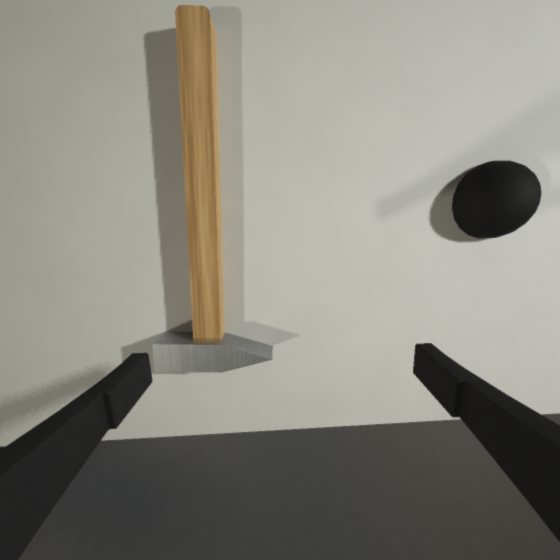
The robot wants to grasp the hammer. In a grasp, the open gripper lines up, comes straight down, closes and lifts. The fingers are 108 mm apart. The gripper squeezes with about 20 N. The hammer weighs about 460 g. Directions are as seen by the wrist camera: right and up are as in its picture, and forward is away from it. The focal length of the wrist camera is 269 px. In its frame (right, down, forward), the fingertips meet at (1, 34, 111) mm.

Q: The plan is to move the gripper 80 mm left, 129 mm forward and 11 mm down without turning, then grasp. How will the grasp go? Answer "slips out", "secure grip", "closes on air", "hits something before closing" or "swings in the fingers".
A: secure grip
